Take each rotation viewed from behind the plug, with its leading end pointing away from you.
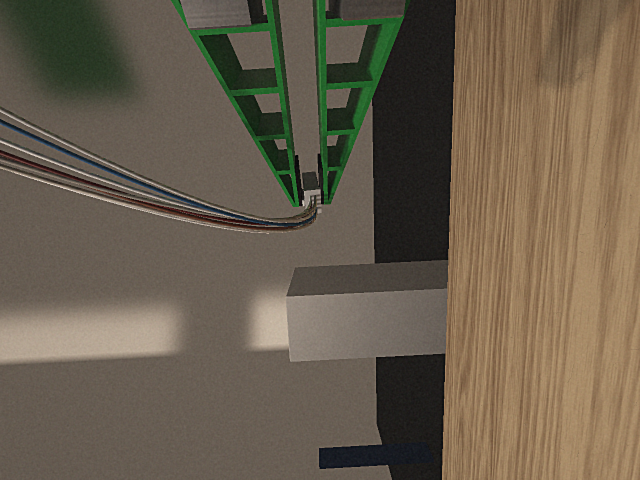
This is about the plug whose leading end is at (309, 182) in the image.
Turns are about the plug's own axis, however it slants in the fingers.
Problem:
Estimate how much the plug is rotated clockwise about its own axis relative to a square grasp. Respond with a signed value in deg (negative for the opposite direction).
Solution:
0
